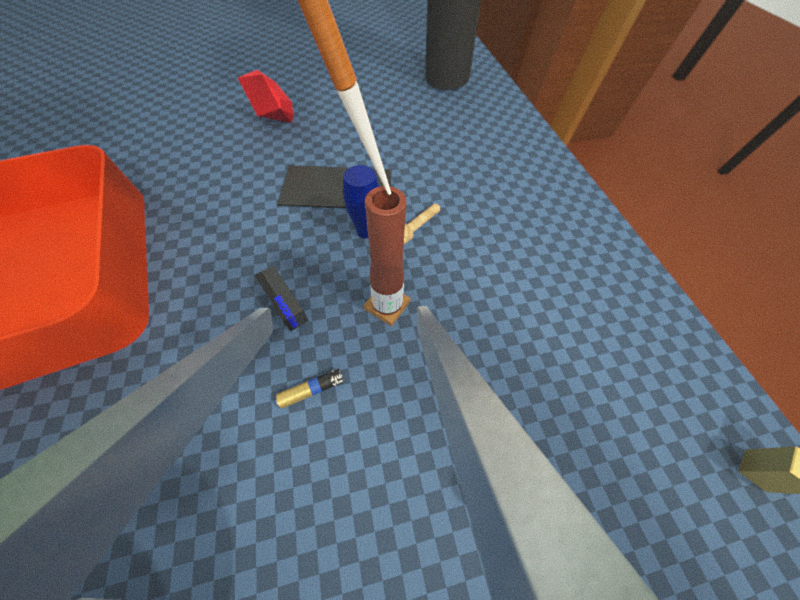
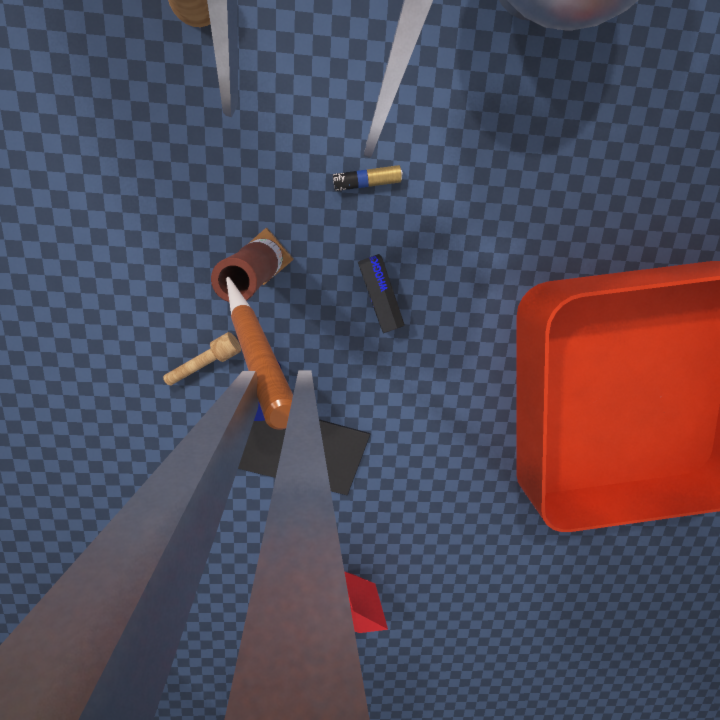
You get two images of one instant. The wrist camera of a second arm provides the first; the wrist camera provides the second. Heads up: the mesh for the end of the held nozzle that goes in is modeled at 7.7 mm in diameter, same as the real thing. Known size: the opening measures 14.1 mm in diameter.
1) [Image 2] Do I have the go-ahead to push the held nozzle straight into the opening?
No. Tilt the held nozzle's tail end 17 deg left and 7 deg up in the image, pivoting on its tip. Then push it straight in.
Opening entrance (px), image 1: x=385, y=199
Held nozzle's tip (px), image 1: x=389, y=193
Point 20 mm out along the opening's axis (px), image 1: x=385, y=164
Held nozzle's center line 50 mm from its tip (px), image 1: x=344, y=79
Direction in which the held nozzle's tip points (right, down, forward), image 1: [0.29, 0.50, 0.82]
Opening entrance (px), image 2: x=233, y=281
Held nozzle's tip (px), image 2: x=228, y=278
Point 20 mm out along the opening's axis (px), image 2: x=224, y=288
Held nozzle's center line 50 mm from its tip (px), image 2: x=243, y=316
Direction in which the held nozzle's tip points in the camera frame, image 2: [-0.35, -0.42, 0.84]
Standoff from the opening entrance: 5.0 mm
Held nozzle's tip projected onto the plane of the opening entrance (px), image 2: x=230, y=277
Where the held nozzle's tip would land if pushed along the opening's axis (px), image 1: x=389, y=201
